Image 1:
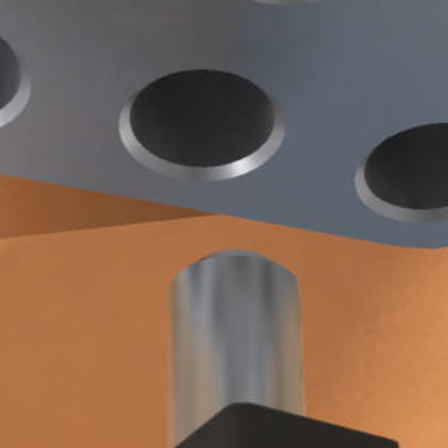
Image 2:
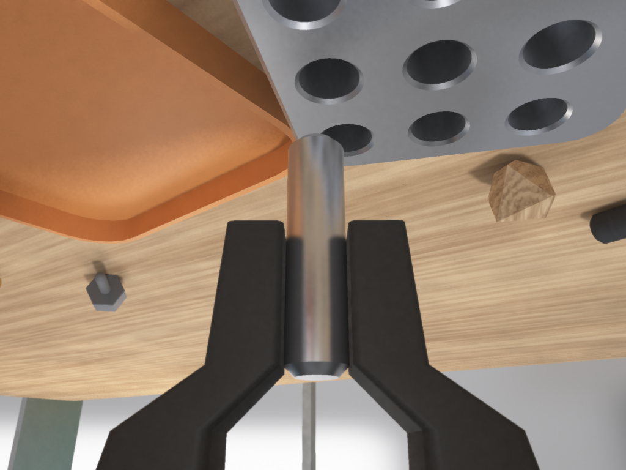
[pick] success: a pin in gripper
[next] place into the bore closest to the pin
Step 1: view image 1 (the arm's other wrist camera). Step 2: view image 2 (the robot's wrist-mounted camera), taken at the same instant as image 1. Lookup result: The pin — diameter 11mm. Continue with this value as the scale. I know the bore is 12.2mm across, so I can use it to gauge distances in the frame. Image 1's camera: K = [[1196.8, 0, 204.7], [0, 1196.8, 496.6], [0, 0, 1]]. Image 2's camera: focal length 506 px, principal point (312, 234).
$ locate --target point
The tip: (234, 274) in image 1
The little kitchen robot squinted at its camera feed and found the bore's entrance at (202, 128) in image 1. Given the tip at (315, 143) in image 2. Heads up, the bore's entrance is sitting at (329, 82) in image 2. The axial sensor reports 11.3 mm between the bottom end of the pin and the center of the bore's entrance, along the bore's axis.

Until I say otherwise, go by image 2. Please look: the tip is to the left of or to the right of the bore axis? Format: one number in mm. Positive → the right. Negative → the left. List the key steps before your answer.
Tip at (315, 143), bore at (329, 82)
Gap along the axis ≈ 11.3 mm
Pushed straight in, it lands at (315, 97)
Its miss has a component of 13.7 px to the left
Scale that way ≈ 4.92 px/mm
Offset = 13.7 / 4.92 = 2.8 mm
Answer: -2.8
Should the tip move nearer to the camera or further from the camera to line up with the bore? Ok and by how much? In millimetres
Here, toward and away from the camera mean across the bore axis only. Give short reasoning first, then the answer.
Image 2: tip at (315, 143), bore at (329, 82)
Image 1: tip at (234, 274), bore at (202, 128)
Let g be the gap along the axis, d the offset away from image 2's camera, and s the offset to the right in image 2
s ≈ -2.8 mm
In image 2 it looks 11.5 mm out along the axis: 0.77 g + 0.63 d + 0.01 s = 11.5
In image 1 it looks 2.7 mm across the axis (right is positive): 0.88 d + 0.47 s = 2.7
Solving: g = 11.2 mm, d = 4.6 mm
Answer: Nearer, 4.6 mm
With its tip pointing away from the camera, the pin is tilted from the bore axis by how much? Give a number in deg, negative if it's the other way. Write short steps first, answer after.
If it were straight, the pin would be seen about 57° from end-on
It's seen about 57° from end-on
Its back end leans 57 - 57 = 0°
Answer: 0
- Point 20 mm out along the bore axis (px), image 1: (202, 337)
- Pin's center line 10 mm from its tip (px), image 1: (235, 380)
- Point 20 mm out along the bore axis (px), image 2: (330, 170)
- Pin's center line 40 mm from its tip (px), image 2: (316, 346)
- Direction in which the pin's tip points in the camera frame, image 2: [0.00, -0.92, 0.39]
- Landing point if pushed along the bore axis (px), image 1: (232, 164)
